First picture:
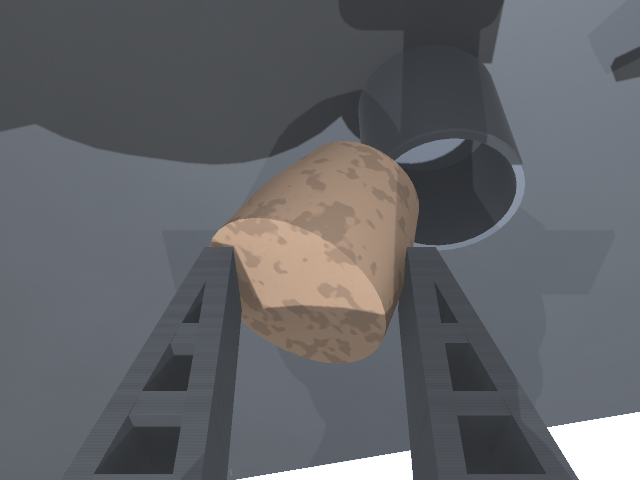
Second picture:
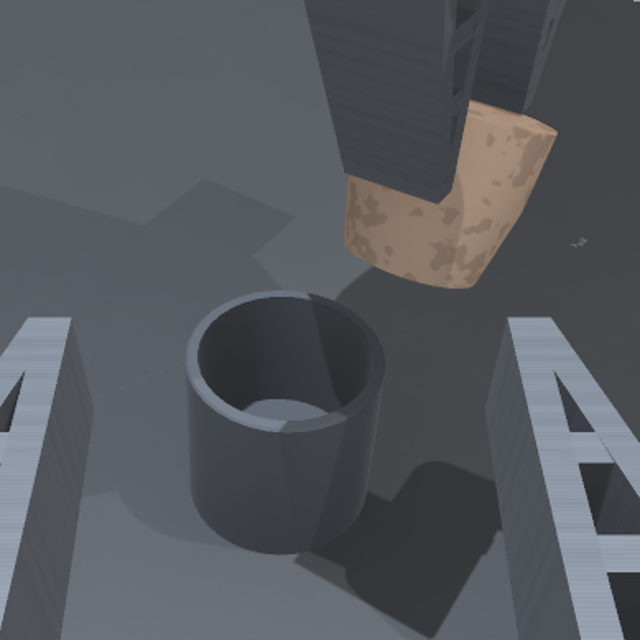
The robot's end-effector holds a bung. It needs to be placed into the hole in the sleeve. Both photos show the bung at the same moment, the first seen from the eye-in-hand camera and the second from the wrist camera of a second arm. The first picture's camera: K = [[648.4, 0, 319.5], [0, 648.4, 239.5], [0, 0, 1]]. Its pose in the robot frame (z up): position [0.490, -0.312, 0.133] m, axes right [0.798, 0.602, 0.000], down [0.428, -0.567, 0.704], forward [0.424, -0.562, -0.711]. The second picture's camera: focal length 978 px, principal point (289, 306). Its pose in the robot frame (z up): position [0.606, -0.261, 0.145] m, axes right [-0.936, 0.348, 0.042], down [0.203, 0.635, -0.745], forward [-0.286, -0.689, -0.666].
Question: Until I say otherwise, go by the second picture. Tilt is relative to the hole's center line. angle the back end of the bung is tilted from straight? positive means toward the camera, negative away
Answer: -22°
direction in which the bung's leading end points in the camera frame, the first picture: [0.42, -0.63, 0.65]

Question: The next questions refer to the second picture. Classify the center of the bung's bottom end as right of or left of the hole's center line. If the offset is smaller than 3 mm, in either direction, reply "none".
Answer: right

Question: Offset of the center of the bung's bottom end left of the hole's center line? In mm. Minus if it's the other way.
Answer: -18.4
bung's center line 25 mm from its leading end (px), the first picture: (296, 291)
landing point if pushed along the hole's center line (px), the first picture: (355, 151)
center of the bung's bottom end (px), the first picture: (358, 195)

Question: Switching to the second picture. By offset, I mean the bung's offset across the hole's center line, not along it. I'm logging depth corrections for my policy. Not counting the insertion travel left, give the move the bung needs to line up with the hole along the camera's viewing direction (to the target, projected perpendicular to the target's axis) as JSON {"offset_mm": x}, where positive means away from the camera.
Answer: {"offset_mm": -11.9}

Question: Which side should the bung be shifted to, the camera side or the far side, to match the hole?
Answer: The camera side, 11.9 mm.
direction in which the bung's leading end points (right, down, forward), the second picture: [-0.27, 0.90, 0.34]
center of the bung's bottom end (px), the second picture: (409, 259)
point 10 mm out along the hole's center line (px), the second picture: (288, 308)
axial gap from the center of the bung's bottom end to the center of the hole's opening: 12.9 mm
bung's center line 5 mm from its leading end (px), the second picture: (419, 231)
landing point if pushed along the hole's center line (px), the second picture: (400, 318)
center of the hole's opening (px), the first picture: (445, 195)

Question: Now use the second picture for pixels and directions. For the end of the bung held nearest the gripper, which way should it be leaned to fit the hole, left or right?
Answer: left

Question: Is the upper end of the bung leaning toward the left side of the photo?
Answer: No
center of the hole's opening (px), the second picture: (285, 354)

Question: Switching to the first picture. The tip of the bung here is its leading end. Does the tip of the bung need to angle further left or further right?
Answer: Further left

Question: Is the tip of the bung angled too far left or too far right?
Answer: Too far right

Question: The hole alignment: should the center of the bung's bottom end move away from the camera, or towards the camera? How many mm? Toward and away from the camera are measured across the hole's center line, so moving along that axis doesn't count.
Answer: away, 14.8 mm

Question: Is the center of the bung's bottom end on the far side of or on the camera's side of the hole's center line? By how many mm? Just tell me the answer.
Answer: camera's side, 14.8 mm
